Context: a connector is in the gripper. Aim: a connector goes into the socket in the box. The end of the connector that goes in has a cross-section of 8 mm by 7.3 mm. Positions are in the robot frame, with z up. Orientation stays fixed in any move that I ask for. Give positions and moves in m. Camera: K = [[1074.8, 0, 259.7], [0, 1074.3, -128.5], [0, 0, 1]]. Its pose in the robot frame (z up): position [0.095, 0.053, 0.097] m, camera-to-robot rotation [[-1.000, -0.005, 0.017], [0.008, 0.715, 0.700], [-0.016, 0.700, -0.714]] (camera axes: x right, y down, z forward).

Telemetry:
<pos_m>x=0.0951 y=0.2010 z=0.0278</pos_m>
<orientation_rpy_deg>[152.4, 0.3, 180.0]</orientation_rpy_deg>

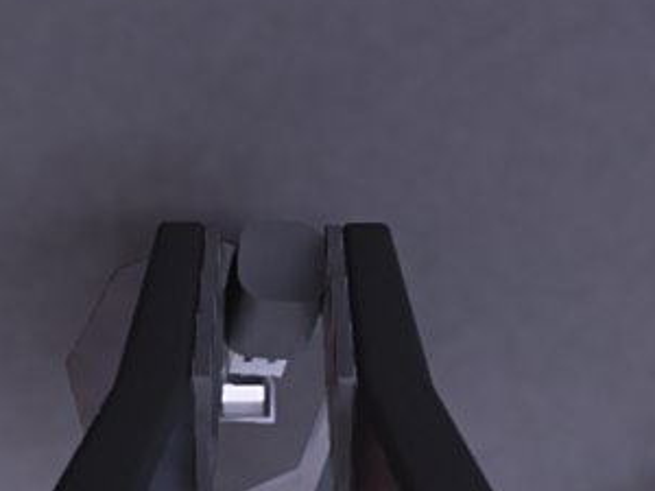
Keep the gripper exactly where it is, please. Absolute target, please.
x=0.0951 y=0.2010 z=0.0278
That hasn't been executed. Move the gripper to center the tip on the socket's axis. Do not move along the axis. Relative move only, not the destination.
x=0.0020 y=0.0000 z=0.0023
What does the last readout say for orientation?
[152.4, 0.3, 180.0]
